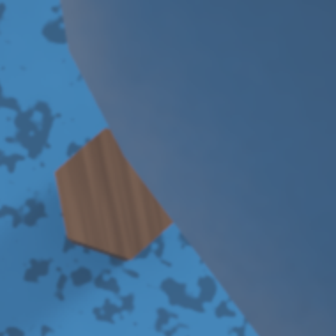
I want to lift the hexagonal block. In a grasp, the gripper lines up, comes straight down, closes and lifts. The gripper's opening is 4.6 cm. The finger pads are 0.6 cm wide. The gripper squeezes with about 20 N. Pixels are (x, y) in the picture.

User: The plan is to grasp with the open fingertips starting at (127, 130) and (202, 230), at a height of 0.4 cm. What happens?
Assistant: A finger catches its edge, and pushes it aside.
